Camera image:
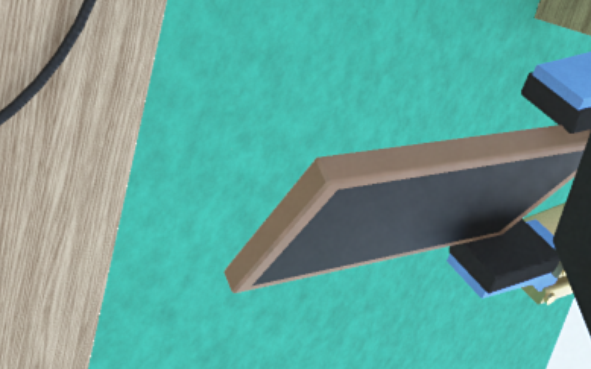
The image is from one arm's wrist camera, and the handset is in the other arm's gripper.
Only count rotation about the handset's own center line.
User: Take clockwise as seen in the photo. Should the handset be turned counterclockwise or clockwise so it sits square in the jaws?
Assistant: counterclockwise

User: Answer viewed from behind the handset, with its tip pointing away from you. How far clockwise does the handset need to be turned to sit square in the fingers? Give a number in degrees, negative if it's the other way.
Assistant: 18.7

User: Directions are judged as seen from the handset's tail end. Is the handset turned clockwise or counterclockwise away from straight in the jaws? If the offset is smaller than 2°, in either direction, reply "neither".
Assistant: counterclockwise

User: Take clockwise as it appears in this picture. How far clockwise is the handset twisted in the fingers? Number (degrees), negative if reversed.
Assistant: 18.7
